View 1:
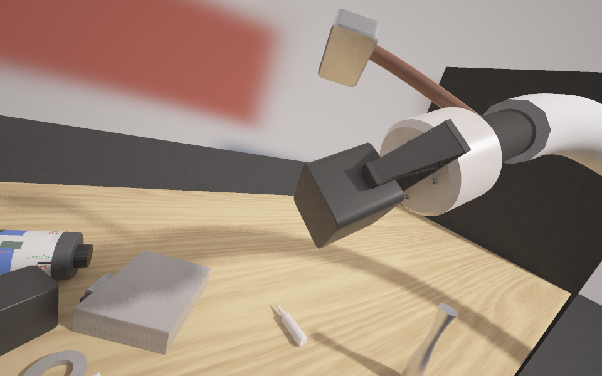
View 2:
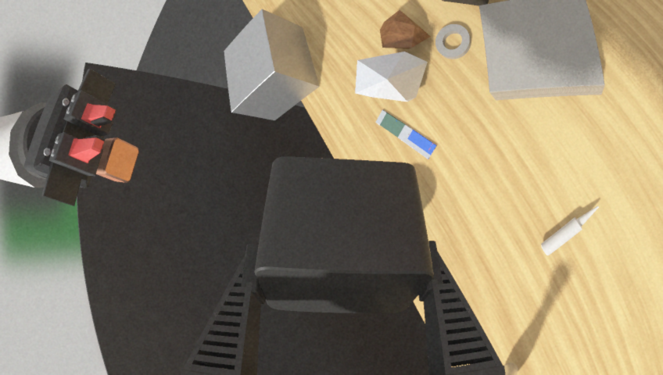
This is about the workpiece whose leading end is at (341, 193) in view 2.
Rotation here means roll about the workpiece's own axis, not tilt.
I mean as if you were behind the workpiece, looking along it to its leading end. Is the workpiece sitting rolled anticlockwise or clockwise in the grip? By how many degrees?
5 deg clockwise
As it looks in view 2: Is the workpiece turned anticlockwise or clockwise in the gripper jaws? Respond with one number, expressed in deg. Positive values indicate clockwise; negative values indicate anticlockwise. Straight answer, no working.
5
